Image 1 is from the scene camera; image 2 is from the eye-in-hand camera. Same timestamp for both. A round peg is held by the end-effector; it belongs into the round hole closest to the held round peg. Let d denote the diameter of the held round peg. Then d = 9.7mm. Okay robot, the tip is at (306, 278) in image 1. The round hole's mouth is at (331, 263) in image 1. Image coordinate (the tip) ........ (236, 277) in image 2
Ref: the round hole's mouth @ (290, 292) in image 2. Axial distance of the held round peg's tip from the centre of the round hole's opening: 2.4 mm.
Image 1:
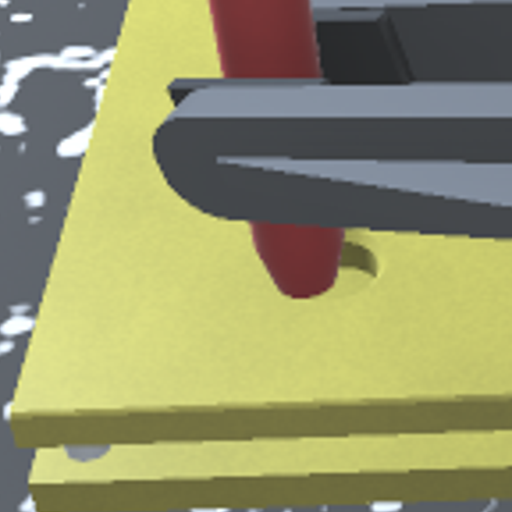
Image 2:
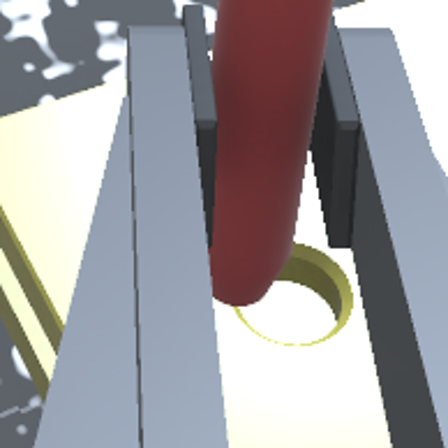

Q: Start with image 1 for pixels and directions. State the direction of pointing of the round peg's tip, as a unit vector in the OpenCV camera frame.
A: [0.05, 0.78, 0.62]
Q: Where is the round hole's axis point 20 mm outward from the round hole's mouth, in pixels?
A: (308, 116)
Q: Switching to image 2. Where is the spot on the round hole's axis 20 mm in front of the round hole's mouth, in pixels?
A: (314, 148)
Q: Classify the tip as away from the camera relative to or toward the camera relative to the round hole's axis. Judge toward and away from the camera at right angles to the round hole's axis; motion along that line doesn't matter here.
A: toward
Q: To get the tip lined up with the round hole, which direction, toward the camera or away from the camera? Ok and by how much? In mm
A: away, 1.5 mm
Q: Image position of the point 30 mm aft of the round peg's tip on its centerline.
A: (268, 51)
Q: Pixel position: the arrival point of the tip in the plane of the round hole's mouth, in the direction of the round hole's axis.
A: (233, 294)
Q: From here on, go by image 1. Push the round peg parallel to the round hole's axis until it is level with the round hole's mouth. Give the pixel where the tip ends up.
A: (309, 295)
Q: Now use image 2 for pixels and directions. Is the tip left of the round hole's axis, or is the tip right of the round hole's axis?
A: left
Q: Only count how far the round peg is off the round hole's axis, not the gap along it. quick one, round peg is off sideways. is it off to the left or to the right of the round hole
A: to the left
